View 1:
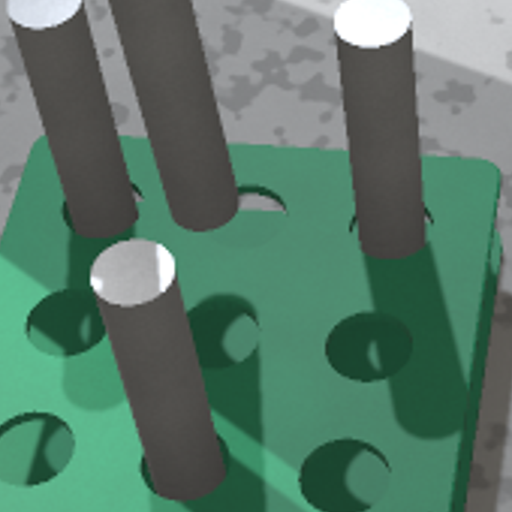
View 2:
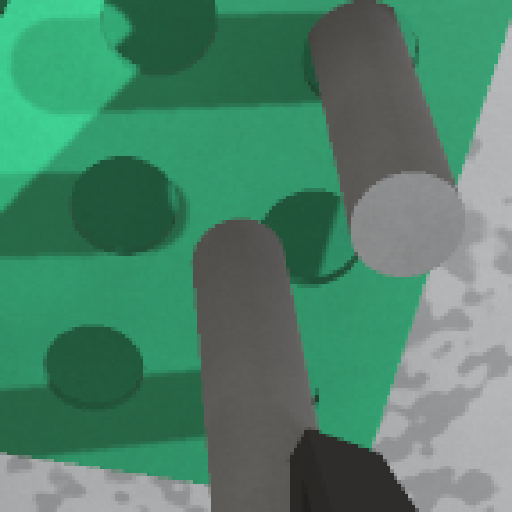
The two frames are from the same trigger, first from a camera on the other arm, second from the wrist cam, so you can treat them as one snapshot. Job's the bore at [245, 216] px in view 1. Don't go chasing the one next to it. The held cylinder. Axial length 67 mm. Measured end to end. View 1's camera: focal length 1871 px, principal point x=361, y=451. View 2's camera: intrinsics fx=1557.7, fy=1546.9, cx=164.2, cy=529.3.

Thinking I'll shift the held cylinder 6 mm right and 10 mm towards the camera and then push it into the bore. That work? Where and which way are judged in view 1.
Not yet. That move goes the wrong way. Shift the held cylinder 6 mm right and 10 mm away from the camera. Then slide it straight in.
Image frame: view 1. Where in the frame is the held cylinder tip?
x=204, y=204
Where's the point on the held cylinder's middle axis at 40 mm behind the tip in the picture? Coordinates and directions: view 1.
x=155, y=22
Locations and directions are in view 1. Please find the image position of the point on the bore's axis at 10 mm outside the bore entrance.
x=238, y=178
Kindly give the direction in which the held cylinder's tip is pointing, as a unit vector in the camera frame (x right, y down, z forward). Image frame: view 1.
[0.11, 0.57, 0.82]
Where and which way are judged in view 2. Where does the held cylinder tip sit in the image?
x=238, y=261
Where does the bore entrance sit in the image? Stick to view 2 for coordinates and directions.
x=311, y=239
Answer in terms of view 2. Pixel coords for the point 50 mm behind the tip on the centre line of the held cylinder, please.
x=267, y=474
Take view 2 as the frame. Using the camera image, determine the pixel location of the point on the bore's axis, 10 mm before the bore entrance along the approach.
x=316, y=273
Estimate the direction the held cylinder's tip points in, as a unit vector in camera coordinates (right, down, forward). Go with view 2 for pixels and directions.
[-0.02, -0.57, 0.82]
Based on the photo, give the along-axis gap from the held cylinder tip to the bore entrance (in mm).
16 mm
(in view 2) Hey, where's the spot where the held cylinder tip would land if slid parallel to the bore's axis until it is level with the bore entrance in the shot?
x=234, y=207
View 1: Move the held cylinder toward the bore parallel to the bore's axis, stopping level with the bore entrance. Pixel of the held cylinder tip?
x=218, y=265
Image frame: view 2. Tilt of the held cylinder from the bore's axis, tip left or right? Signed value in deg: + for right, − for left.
-1
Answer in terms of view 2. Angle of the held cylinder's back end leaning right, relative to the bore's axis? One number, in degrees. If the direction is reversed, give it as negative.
1
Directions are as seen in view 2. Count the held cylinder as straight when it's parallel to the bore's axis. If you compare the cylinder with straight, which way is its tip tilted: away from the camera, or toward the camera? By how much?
Away from the camera, 2 degrees
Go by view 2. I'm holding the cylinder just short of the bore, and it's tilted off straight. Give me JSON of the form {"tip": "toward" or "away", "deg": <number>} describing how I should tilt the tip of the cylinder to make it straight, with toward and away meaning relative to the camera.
{"tip": "toward", "deg": 2}
